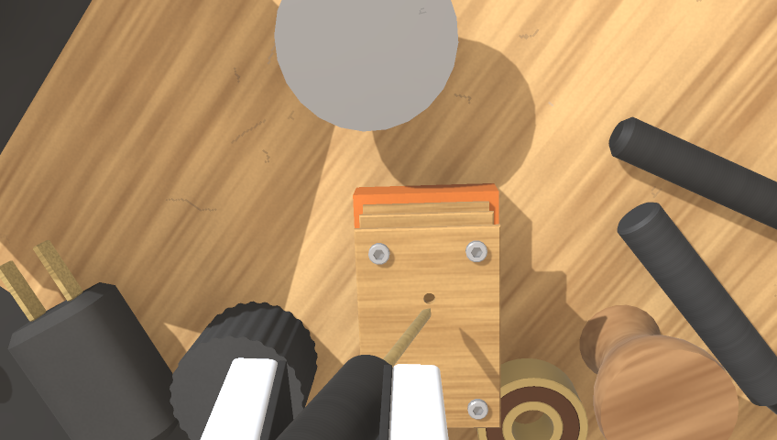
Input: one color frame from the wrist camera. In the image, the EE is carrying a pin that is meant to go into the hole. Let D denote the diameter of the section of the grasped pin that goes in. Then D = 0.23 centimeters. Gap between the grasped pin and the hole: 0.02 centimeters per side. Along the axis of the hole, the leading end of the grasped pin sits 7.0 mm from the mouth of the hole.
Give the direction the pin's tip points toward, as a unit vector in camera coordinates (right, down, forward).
[0.32, -0.22, 0.92]
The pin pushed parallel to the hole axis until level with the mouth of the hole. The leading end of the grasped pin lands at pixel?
[429, 297]
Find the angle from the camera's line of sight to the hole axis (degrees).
20 degrees
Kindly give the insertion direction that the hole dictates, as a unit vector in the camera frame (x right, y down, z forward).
[0.04, -0.23, 0.97]
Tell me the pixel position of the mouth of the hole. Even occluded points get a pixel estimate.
[429, 298]
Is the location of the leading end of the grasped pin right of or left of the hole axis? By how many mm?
0.0 mm
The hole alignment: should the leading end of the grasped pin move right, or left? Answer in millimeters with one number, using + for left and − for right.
0.0
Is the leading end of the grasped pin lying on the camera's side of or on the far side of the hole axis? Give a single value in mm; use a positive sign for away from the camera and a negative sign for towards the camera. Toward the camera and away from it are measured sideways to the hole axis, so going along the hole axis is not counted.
-0.2
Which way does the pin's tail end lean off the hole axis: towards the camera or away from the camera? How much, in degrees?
Towards, 1 degree
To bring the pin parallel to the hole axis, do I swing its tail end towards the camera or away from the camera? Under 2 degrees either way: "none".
none
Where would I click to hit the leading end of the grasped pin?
[429, 308]
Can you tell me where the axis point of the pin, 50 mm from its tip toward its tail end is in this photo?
[343, 420]
